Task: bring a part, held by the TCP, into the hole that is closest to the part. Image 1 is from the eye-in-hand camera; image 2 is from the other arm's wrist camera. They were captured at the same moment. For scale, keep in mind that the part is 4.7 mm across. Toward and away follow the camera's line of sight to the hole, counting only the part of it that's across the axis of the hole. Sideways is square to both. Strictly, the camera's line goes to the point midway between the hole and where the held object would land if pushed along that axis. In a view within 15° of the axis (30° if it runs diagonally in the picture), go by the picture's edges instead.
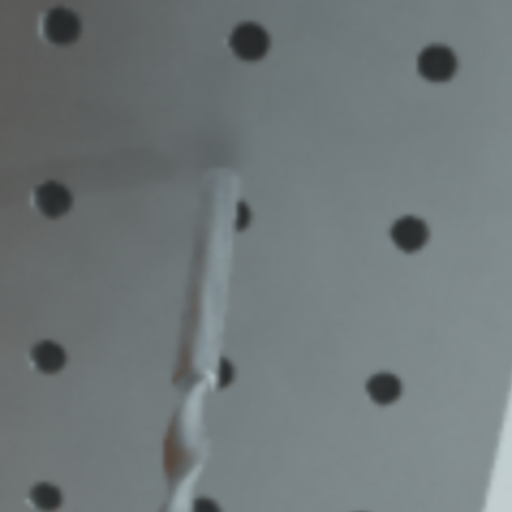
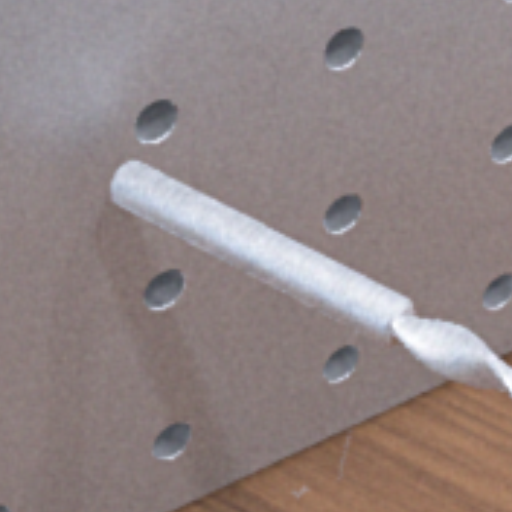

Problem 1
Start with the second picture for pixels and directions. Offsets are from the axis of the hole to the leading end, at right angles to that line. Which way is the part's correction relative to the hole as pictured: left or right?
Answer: Right
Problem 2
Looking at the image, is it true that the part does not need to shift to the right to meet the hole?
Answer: No
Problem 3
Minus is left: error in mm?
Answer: -6.4 mm
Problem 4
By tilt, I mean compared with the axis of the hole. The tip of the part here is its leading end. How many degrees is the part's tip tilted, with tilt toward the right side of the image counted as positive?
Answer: -18.8°
